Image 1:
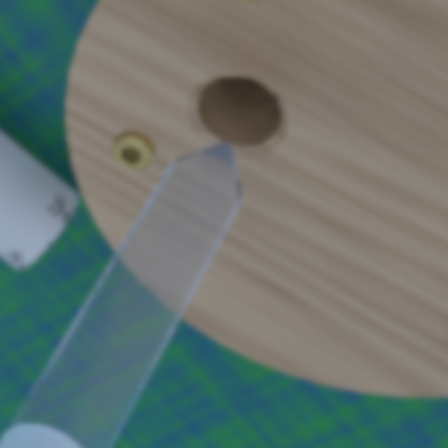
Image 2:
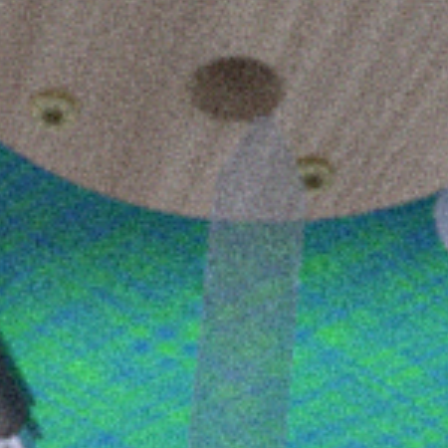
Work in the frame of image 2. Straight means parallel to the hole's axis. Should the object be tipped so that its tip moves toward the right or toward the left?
Its tip should move toward the left.

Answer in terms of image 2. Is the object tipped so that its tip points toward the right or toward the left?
Its tip points toward the right.

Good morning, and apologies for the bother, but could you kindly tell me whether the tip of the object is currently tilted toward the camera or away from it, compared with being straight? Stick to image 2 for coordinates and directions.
Toward

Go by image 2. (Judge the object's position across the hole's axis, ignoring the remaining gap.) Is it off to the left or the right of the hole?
right
